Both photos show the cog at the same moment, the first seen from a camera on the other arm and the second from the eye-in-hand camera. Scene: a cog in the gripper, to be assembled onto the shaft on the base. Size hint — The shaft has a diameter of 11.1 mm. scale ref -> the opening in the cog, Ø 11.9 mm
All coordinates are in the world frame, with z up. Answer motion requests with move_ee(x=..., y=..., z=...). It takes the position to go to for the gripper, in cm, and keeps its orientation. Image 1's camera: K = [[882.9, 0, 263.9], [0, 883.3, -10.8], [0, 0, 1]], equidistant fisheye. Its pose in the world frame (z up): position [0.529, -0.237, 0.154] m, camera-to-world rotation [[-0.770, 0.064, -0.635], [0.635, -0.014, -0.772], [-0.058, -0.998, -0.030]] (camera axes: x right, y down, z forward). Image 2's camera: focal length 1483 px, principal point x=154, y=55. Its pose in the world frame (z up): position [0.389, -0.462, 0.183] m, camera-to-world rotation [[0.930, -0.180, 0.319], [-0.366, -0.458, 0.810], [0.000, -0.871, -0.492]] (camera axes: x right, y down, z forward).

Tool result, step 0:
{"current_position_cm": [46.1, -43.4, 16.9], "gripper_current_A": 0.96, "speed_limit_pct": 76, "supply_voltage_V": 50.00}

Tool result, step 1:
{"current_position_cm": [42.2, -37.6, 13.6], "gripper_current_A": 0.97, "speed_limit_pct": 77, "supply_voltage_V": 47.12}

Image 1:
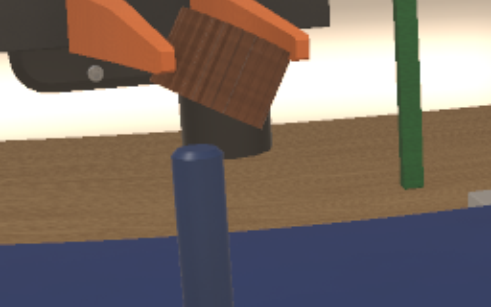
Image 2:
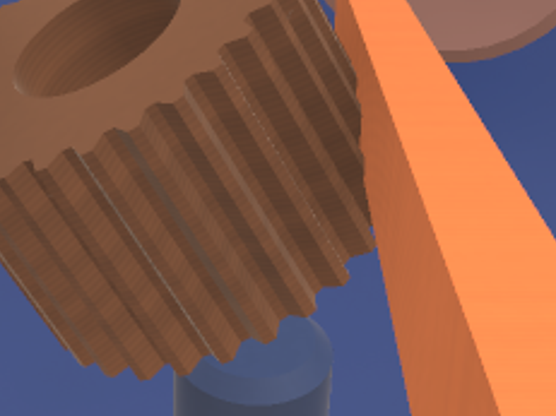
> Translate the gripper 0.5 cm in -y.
move_ee(x=42.2, y=-38.1, z=13.6)
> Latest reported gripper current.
0.97 A
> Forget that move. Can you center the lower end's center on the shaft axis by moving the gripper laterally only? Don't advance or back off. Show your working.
Now at [42.2, -37.6, 13.6]
Move by [0.2, -0.1, 0.0]
x: 42.2 + 0.2 = 42.4
y: -37.6 - 0.1 = -37.7
z: 13.6 + 0.0 = 13.6
So: move_ee(x=42.4, y=-37.7, z=13.6)
